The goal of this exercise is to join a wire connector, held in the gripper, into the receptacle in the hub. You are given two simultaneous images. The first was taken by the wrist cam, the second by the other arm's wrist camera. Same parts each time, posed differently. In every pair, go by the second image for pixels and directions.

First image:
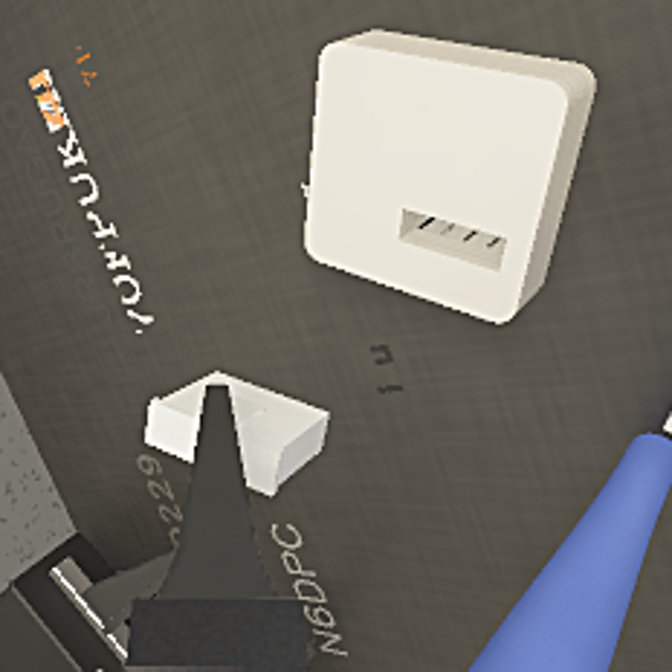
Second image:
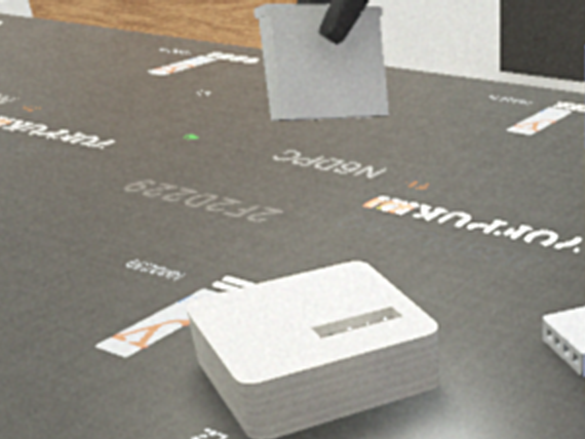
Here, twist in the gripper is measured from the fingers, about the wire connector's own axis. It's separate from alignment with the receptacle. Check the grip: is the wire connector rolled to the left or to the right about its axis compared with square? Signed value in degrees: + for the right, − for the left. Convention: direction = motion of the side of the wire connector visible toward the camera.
-1

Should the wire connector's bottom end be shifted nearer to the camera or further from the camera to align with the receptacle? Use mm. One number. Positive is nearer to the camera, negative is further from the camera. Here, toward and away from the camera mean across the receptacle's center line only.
-20.1

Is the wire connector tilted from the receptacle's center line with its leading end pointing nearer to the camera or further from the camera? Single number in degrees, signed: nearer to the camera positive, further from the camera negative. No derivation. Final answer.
+16

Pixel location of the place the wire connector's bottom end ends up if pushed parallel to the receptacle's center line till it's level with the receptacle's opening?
(358, 354)

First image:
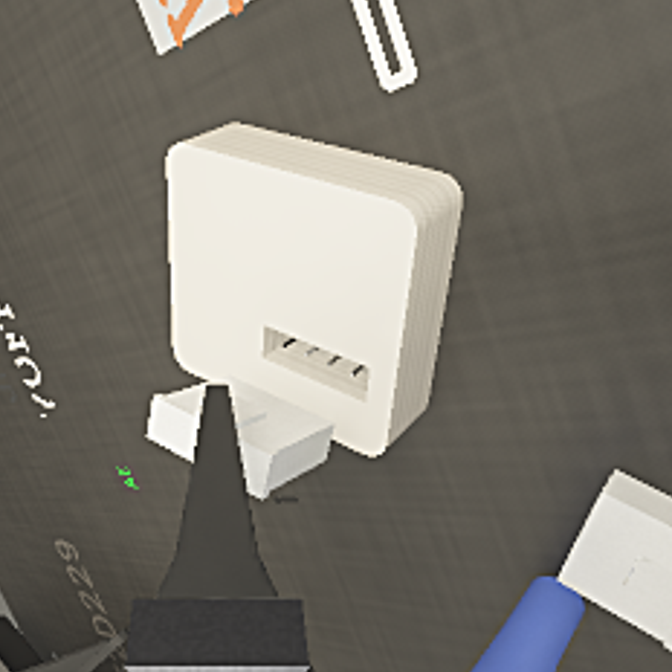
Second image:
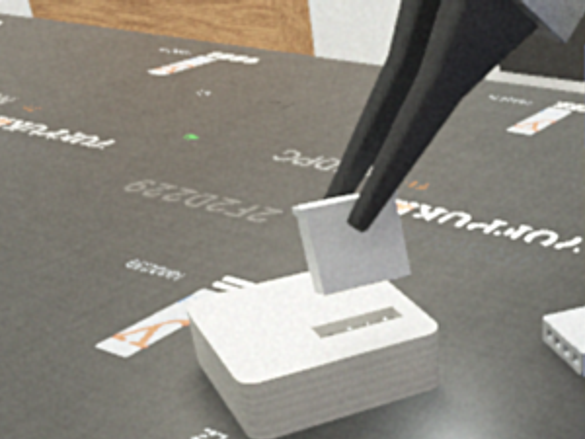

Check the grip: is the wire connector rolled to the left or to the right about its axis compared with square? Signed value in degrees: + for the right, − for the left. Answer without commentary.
0

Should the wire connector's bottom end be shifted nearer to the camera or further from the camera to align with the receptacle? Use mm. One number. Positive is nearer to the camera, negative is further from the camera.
-5.2

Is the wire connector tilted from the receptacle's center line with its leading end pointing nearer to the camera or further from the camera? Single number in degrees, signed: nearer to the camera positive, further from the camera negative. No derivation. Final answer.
+15

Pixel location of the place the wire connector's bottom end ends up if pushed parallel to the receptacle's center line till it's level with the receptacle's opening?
(367, 328)

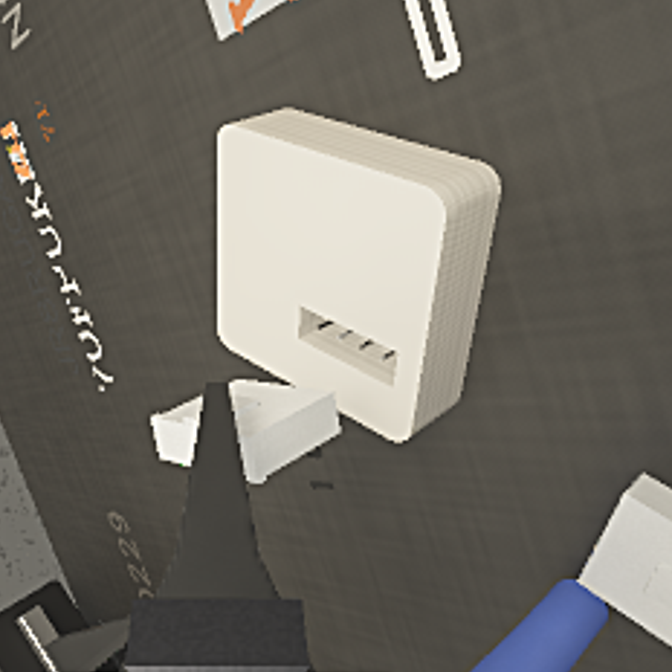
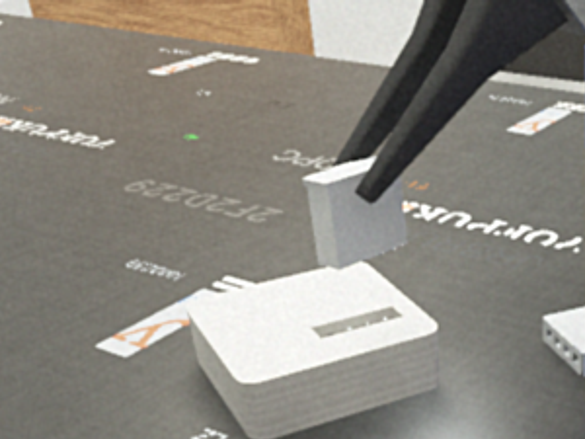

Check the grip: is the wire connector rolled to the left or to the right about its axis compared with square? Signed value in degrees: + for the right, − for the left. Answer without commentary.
+20

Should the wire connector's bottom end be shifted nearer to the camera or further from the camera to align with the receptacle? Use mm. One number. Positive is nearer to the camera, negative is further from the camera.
-2.0

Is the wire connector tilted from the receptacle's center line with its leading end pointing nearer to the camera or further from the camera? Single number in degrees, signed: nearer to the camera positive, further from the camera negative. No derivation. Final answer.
+4

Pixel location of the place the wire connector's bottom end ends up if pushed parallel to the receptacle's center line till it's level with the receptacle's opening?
(371, 323)

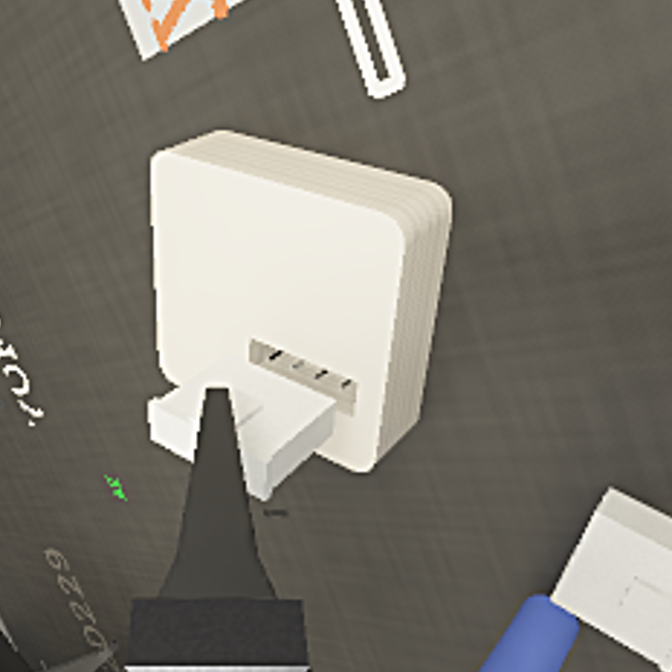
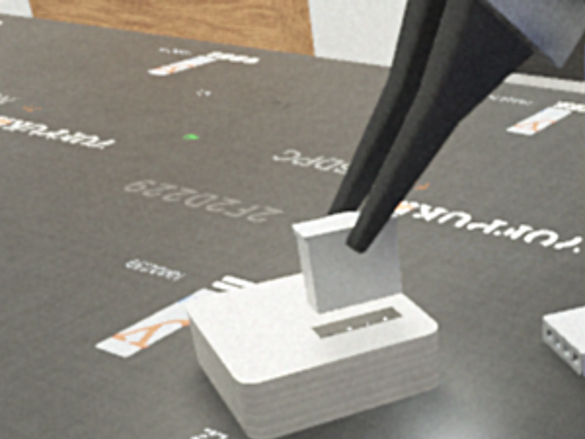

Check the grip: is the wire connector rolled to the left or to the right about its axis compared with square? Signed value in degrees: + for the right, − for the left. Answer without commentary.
0

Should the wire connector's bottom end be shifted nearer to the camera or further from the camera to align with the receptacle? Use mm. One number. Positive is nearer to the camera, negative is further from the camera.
0.0

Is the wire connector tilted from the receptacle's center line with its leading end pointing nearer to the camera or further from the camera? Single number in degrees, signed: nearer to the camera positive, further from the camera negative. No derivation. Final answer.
0

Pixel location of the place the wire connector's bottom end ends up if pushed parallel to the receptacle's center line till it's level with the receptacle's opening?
(357, 321)
